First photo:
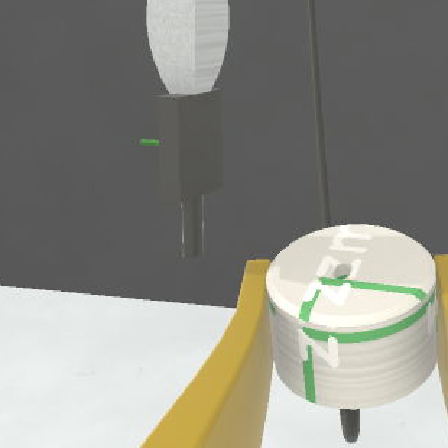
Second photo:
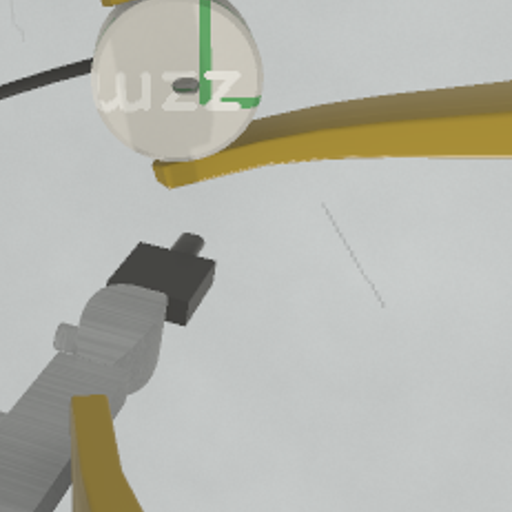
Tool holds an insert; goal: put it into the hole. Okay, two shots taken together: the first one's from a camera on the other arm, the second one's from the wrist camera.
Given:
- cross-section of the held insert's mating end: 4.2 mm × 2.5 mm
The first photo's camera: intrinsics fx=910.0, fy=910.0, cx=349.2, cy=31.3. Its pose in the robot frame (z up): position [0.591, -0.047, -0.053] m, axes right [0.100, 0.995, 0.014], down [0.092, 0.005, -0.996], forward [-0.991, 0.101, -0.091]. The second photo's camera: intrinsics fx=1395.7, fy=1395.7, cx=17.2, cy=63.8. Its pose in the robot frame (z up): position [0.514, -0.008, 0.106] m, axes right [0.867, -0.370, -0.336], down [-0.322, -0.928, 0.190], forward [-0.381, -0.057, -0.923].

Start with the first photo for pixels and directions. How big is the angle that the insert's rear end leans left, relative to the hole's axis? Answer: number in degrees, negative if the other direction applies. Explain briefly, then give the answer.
Tip at (193, 254)
30 mm back along its center line: (189, 72)
If it were straight, that would be at (170, 85)
The difference has a component of 16.8 px right
At about 6.44 px/mm, that's 16.8 / 6.44 = 2.6 mm
Its rear end leans asin(2.6 / 30) = 5° that way, so its tip points left
=> -5
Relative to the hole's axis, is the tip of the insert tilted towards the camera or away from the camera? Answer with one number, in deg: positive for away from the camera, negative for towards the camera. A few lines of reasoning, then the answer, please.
If it were straight, the insert would be seen about 58° from end-on
It's seen about 73° from end-on
Its rear end leans 73 - 58 = 15° away from the camera, so its tip points towards the camera
=> -15
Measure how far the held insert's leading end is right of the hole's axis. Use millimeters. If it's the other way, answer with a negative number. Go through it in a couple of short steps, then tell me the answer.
Tip at (193, 254), hole at (342, 271)
Gap along the axis ≈ 0.7 mm
Pushed straight in, it lands at (193, 258)
Its miss has a component of 146.4 px left
Scale that way ≈ 6.26 px/mm
Offset = 146.4 / 6.26 = 23.4 mm
=> -23.4
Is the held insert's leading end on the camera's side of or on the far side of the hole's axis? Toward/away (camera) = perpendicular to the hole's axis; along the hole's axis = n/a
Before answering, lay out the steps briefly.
The first photo: tip at (193, 254), hole at (342, 271)
The second photo: tip at (192, 240), hole at (186, 86)
Let g be the gap along the axis, d the offset away from the first photo's camera, and s the offset to the right in the first photo
s ≈ -23.4 mm
In the first photo it looks 4.5 mm out along the axis: 0.83 g + 0.56 d + 0.05 s = 4.5
In the second photo it looks -2.9 mm across the axis (right is positive): -0.97 d - 0.26 s = -2.9
Solving: g = 0.6 mm, d = 9.3 mm
=> Far side
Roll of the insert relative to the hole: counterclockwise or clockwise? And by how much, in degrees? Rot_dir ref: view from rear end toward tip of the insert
Clockwise, 9 deg
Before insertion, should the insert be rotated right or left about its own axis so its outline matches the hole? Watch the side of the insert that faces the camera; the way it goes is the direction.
Right
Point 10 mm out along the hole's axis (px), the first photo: (338, 215)
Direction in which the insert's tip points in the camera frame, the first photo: [0.01, 1.00, 0.05]
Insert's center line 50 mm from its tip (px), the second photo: (94, 372)
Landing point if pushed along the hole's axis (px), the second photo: (192, 239)
